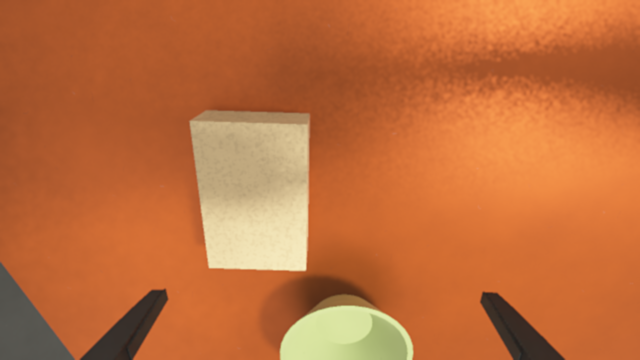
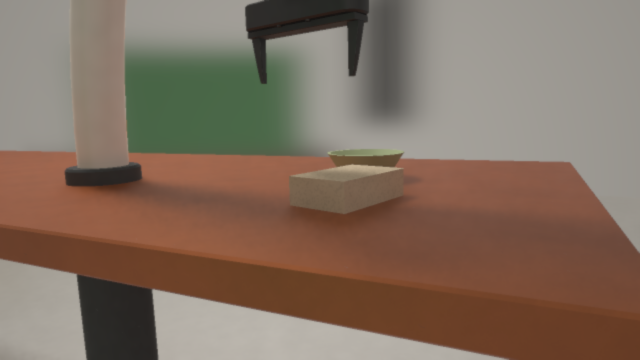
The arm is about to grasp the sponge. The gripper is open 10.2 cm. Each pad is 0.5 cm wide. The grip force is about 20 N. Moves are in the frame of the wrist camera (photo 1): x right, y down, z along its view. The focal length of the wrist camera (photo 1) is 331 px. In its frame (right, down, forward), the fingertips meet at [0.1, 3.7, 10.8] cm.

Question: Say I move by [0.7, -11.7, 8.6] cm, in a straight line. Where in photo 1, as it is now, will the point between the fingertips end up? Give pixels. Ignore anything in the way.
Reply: [333, 44]

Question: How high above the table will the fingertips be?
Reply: -1.5 cm

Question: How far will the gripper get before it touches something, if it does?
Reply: About 12.8 cm
